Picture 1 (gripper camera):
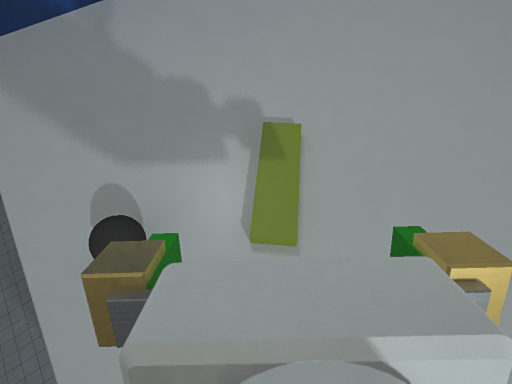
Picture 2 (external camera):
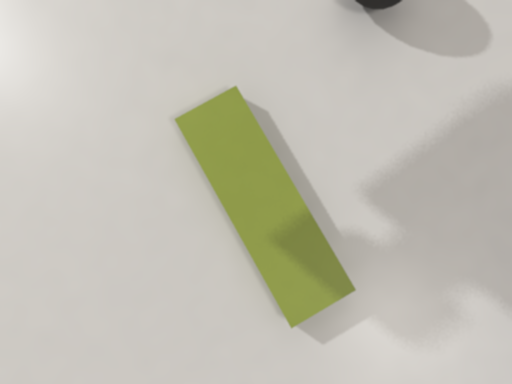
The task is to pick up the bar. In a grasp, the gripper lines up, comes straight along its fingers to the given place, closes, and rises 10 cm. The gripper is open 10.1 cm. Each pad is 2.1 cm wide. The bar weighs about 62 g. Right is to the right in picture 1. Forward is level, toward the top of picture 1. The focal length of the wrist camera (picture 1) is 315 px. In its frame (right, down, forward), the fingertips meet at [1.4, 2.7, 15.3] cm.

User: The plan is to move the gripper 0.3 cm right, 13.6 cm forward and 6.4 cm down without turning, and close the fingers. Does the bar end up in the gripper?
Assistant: No.
